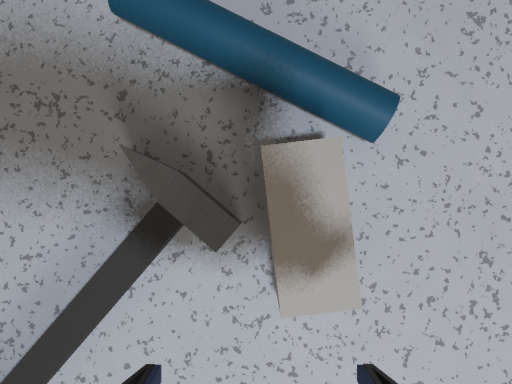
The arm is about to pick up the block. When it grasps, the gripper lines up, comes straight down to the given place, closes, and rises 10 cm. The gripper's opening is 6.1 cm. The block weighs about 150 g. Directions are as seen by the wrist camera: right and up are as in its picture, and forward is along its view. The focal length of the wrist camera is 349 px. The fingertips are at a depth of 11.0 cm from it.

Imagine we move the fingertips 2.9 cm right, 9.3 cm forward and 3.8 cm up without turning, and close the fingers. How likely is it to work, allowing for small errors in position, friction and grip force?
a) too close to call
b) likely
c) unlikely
b

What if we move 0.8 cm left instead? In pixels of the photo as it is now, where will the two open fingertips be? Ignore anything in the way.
(136, 372) and (330, 372)

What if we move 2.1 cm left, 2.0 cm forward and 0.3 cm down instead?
(118, 352) and (283, 352)
